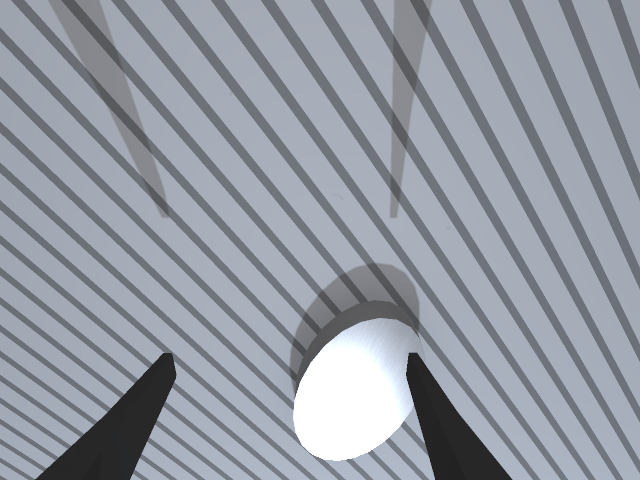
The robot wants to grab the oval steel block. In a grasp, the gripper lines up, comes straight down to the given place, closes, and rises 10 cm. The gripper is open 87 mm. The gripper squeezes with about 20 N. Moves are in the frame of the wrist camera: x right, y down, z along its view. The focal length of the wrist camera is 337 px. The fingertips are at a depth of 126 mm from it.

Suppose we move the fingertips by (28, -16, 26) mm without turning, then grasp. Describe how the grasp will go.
It slips out as the fingers close.

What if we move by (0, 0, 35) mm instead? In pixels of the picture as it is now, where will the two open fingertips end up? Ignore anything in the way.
(206, 336) and (388, 335)

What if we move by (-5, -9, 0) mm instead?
(161, 341) and (394, 340)
